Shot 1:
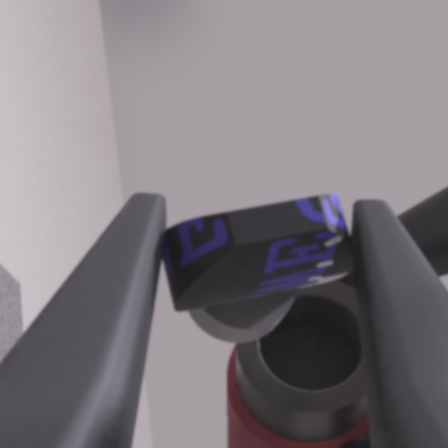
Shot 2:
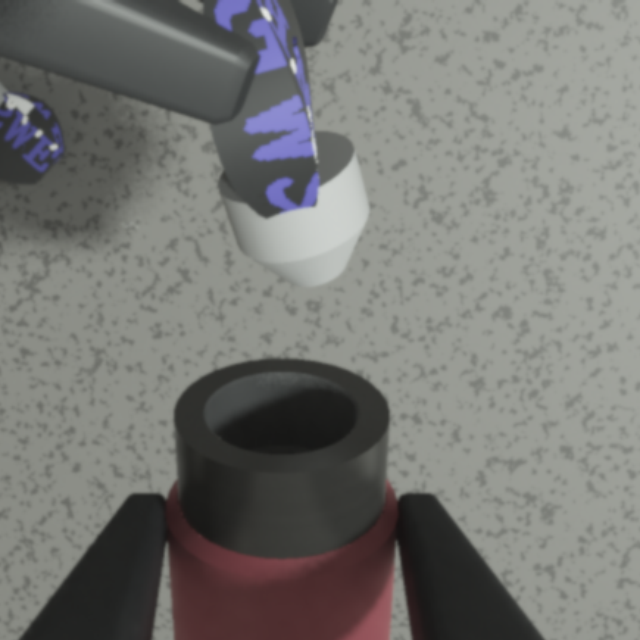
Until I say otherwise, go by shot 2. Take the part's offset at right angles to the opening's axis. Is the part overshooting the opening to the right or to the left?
right
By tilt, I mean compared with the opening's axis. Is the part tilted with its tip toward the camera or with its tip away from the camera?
It's tilted 7° with its tip away from the camera.
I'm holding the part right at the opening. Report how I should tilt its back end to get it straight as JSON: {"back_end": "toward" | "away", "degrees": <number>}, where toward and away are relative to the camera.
{"back_end": "away", "degrees": 7}
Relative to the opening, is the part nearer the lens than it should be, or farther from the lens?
Farther
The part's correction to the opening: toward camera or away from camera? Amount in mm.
Toward camera, 11.8 mm.
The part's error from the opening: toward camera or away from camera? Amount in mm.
Away from camera, 11.8 mm.
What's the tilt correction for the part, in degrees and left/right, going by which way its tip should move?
15° left
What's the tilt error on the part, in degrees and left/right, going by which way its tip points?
15° right
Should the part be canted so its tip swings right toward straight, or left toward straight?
Left
